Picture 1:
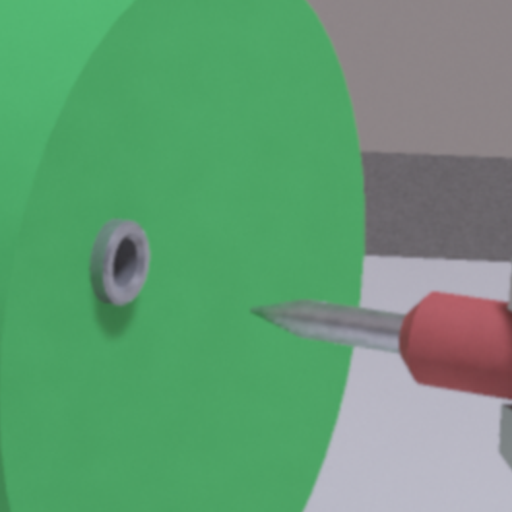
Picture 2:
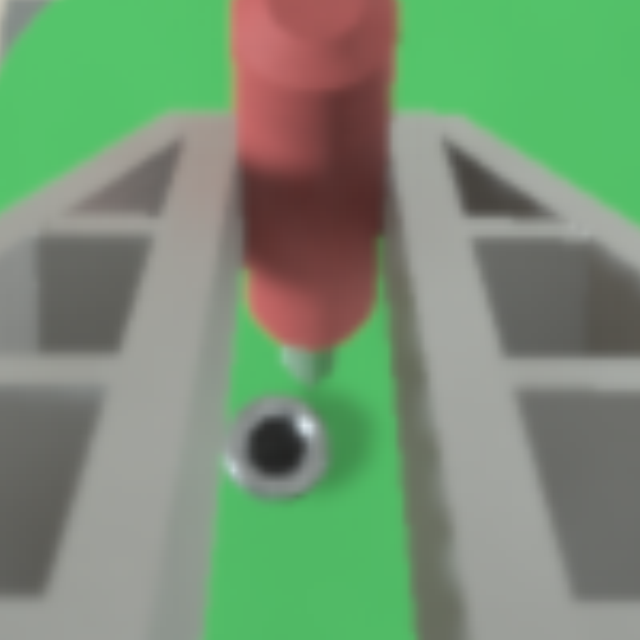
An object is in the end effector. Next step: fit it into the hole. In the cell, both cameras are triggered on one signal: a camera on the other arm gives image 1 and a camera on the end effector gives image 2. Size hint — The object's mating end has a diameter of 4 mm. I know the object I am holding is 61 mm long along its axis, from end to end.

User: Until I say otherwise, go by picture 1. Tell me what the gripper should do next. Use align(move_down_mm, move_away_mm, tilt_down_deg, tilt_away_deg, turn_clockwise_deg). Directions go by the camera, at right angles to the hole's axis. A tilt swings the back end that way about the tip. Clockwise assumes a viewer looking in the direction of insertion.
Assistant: align(-2.8, -0.7, 0, 0, 0)
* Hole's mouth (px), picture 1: (129, 263)
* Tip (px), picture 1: (251, 310)
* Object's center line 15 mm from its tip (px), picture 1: (382, 330)
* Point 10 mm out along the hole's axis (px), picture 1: (210, 275)
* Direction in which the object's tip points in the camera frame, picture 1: [-0.85, -0.16, 0.51]
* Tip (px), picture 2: (311, 383)
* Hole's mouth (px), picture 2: (276, 443)
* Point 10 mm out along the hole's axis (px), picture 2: (275, 404)
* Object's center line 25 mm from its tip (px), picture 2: (312, 259)
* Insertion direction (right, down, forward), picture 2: [-0.01, 0.56, 0.83]
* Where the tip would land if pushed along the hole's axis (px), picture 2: (310, 443)
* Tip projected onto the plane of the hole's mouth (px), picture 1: (128, 290)

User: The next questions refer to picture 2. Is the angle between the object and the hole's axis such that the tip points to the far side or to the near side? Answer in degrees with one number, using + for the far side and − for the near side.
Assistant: 0
